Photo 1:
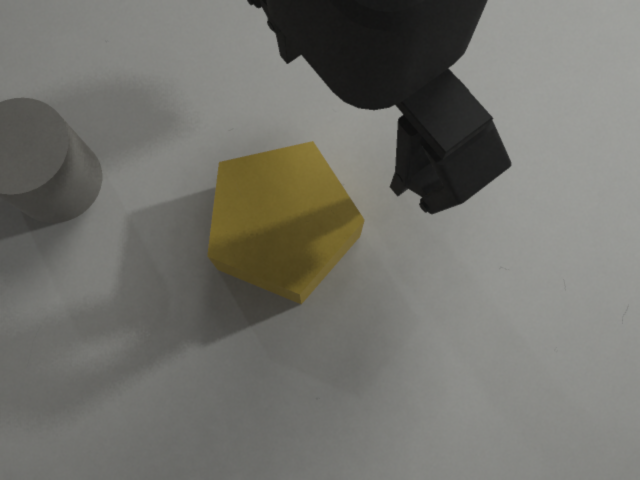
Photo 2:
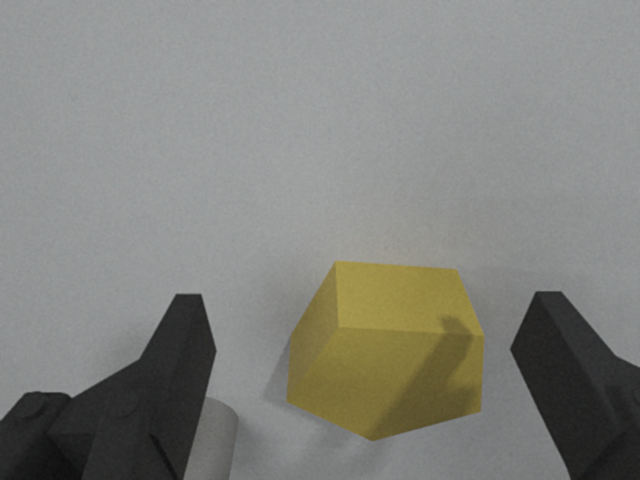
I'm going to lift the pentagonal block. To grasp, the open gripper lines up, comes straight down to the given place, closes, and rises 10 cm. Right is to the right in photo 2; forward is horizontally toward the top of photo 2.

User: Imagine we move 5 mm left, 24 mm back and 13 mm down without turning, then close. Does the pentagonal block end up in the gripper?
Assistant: No
